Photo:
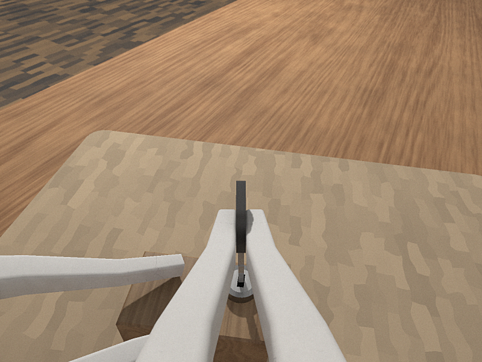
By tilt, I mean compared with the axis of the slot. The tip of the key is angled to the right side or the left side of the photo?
It is angled to the right side.
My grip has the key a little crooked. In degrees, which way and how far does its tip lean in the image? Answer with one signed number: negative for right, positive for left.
-3°
